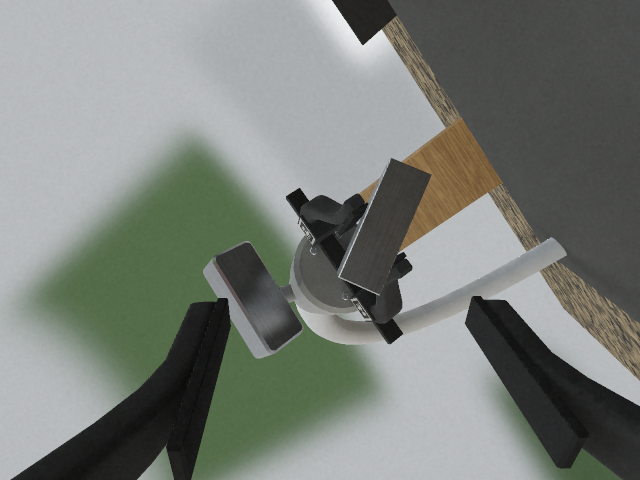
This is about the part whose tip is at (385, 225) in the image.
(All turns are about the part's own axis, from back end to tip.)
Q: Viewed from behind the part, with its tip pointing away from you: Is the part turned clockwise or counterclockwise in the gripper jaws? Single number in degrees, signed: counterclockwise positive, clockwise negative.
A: -31
